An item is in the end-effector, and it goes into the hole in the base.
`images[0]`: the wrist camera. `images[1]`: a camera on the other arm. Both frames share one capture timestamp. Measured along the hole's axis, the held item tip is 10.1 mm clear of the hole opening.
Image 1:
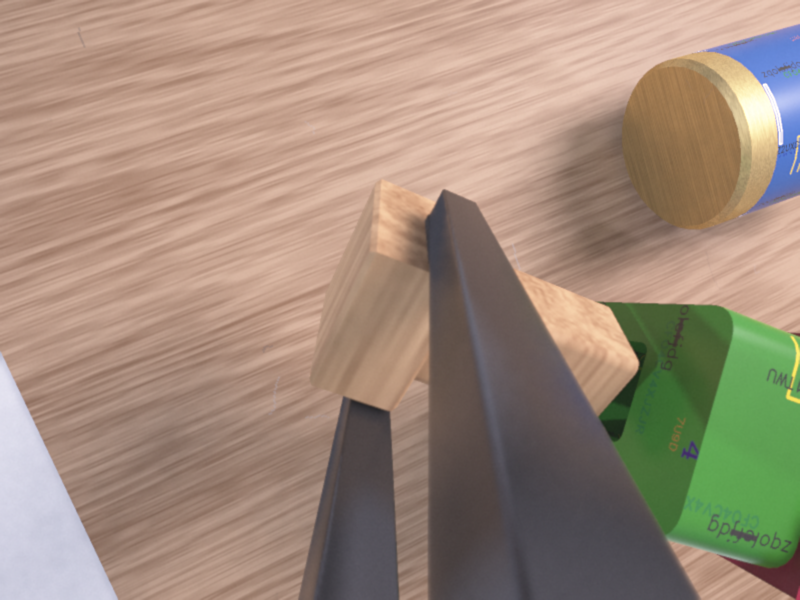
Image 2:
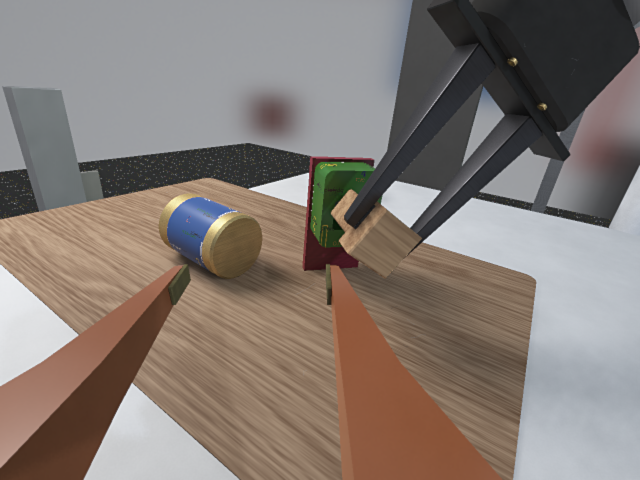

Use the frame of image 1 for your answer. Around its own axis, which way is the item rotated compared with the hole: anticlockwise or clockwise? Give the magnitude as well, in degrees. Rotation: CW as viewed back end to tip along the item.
35 deg clockwise
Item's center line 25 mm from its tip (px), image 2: (363, 222)
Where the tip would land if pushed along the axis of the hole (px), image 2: (346, 205)
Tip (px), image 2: (351, 209)
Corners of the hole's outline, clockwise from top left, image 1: (591, 335), (649, 343), (619, 444), (565, 421)
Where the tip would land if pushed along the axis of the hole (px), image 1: (626, 381)

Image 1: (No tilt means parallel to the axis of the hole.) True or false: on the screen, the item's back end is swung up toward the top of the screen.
True

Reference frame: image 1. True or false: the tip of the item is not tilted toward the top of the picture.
True
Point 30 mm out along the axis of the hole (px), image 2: (362, 230)
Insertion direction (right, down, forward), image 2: [-0.26, -0.44, 0.86]
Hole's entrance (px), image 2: (348, 215)

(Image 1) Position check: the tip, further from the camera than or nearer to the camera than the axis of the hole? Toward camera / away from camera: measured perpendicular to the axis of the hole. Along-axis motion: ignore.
Nearer

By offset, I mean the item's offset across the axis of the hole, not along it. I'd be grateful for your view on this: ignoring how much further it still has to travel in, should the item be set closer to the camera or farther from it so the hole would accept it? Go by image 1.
farther
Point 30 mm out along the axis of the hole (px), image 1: (502, 351)
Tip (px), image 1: (592, 369)
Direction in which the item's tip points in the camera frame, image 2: [-0.23, -0.44, 0.87]

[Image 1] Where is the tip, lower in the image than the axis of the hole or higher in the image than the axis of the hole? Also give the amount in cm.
0.28 cm higher

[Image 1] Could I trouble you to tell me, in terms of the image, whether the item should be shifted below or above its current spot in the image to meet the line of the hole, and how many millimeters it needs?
Below, 2.8 mm
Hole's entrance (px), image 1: (604, 385)

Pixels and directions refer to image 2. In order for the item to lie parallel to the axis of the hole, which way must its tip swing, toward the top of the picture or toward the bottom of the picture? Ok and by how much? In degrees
0 deg

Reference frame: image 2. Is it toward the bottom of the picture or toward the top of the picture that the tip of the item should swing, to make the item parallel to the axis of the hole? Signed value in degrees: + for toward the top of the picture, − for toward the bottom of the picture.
0
